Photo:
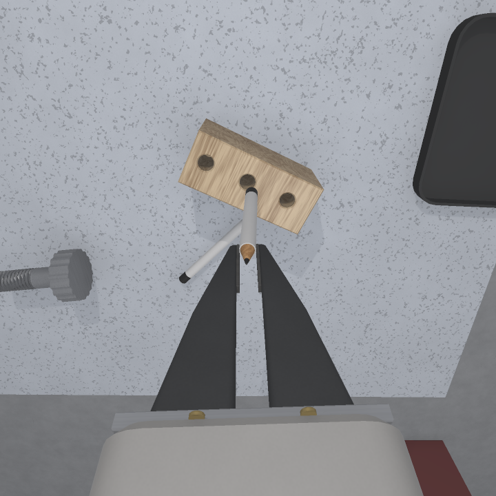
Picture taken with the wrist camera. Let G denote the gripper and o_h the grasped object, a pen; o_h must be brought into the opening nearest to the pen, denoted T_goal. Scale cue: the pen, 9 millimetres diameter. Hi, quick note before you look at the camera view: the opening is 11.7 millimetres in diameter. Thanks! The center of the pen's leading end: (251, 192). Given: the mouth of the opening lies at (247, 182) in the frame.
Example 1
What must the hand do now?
Swing the pen's back end 3 degrees right, pivoting on its leading end. Move the pen 2.5 mm left and 7.4 mm to the near side. Then slide it straight in.
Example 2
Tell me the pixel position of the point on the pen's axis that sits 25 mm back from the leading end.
(250, 204)
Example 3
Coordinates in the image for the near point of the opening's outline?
(247, 174)
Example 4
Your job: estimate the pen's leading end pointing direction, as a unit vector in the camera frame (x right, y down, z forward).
[0.03, -0.46, 0.89]
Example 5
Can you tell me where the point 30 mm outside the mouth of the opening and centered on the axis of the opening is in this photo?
(248, 195)
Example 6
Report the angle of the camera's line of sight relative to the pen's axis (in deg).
19 degrees
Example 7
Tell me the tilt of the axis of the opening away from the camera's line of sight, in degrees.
17 degrees
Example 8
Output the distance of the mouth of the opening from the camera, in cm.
27.5 cm
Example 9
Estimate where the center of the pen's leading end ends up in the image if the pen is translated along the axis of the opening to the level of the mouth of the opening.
(251, 192)
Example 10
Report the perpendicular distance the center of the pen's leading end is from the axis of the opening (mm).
7.9 mm
